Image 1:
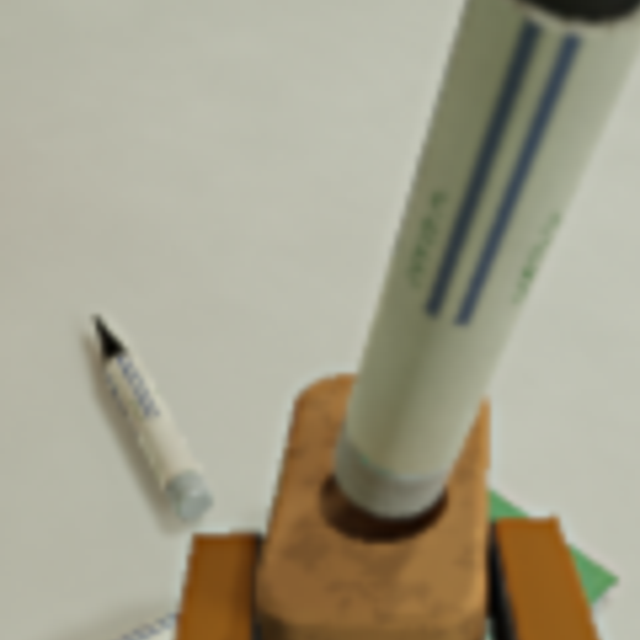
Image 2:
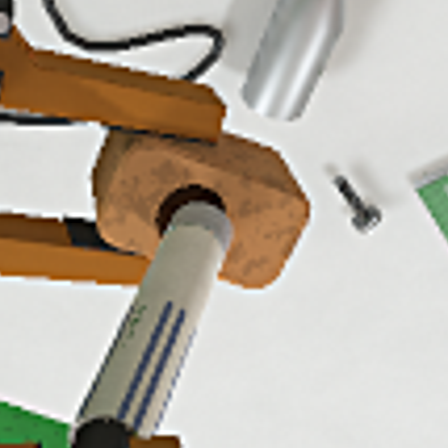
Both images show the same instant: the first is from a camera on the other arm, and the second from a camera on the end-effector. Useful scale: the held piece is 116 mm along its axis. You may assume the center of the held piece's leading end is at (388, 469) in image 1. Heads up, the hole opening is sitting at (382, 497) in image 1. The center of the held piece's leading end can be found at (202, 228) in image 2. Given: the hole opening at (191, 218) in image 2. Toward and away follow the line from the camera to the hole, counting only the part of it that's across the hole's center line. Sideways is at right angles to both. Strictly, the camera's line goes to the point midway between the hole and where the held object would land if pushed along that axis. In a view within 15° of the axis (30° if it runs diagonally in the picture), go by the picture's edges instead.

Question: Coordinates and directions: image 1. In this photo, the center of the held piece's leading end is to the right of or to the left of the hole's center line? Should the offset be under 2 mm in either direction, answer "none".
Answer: none

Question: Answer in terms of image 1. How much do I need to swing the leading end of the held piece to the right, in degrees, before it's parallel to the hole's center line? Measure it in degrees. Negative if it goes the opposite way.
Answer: 11.9

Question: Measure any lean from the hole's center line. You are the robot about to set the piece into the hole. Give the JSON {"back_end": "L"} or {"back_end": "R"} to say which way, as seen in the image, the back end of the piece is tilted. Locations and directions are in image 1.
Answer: {"back_end": "R"}

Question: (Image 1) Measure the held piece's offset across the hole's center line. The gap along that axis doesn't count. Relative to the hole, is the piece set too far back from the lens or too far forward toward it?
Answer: Too far back from the lens, 3 mm.

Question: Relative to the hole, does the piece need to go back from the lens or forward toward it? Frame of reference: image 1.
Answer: Forward toward the lens, 3 mm.

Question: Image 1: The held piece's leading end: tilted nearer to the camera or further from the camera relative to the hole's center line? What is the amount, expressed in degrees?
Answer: further, 18.5 degrees

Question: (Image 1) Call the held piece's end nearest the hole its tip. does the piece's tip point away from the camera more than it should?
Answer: yes
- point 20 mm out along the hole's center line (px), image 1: (376, 378)
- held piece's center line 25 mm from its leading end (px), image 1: (427, 362)
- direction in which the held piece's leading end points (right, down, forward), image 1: [-0.12, 0.52, 0.84]
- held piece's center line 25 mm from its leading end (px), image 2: (178, 283)
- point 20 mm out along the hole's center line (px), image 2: (203, 253)
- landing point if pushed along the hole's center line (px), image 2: (200, 224)
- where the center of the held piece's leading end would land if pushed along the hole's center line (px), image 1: (388, 483)
